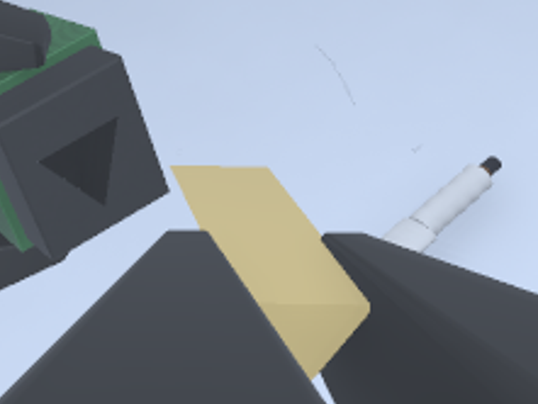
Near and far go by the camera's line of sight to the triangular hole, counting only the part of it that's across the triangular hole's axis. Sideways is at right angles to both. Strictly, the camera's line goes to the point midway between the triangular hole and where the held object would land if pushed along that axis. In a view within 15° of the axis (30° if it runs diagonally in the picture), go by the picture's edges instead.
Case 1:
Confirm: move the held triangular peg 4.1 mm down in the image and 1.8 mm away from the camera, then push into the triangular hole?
No. Swing the held triangular peg's back end 12° up in the image and 18° away from the camera, pivoting on its leading end. Roll it 25° counterclockwise, as seen from its back end. Then make that move, and slide it straight in.
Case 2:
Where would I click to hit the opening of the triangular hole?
(87, 162)
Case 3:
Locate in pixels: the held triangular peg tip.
(215, 192)
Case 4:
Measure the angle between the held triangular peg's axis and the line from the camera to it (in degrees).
23
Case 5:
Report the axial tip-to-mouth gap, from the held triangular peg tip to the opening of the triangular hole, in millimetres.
28.8
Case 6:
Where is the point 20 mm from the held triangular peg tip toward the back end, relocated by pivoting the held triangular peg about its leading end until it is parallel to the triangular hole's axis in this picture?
(346, 261)
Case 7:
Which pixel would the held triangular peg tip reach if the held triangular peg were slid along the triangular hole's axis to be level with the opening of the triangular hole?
(92, 128)
